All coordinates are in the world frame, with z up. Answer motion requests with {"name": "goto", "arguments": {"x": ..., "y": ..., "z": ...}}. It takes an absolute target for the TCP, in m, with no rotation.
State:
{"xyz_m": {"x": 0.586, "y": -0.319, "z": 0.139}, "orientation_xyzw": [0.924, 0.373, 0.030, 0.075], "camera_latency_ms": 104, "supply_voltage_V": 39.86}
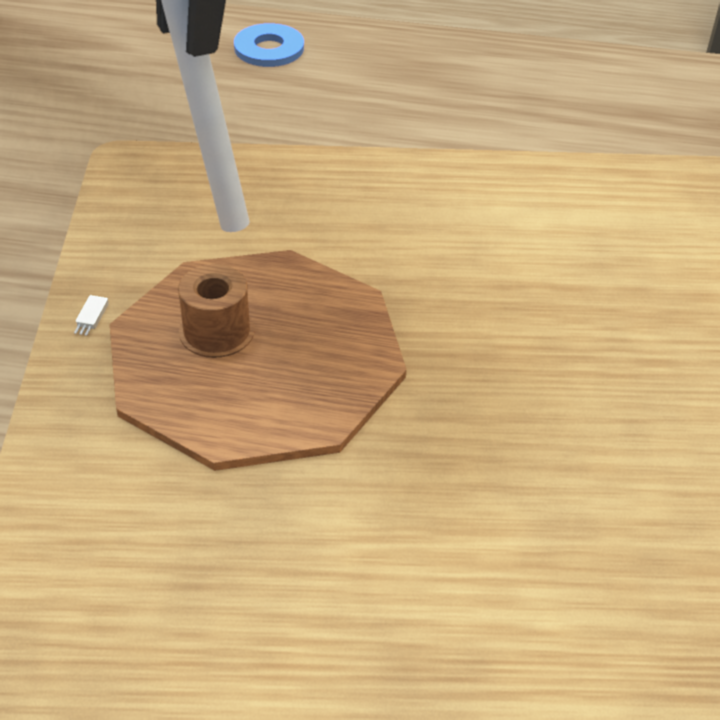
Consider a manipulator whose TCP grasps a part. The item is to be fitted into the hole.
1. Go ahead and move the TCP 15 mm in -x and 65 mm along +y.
{"name": "goto", "arguments": {"x": 0.571, "y": -0.254, "z": 0.139}}
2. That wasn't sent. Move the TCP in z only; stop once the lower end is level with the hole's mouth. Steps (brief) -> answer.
Now at {"x": 0.586, "y": -0.319, "z": 0.139}
Move by {"x": 0.000, "y": 0.000, "z": -0.028}
x: 0.586 + 0.000 = 0.586
y: -0.319 + 0.000 = -0.319
z: 0.139 - 0.028 = 0.111
Final answer: {"name": "goto", "arguments": {"x": 0.586, "y": -0.319, "z": 0.111}}
